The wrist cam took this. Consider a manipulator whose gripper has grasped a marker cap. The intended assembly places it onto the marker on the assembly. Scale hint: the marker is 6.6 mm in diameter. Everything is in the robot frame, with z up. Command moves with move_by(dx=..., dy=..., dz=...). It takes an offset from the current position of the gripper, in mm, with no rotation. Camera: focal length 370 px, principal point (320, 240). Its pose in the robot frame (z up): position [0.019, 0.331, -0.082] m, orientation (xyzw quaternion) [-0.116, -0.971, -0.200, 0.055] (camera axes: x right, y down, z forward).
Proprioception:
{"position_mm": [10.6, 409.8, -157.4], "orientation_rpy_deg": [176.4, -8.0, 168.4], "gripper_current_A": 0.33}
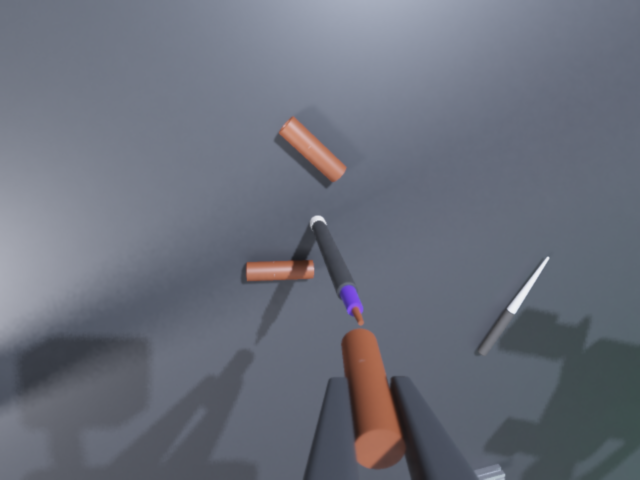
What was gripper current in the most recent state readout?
0.33 A
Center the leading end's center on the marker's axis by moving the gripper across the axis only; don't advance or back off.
move_by(dx=-3.4, dy=-0.2, dz=0.0)
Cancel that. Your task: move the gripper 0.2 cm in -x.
move_by(dx=-2.0, dy=0.0, dz=0.0)
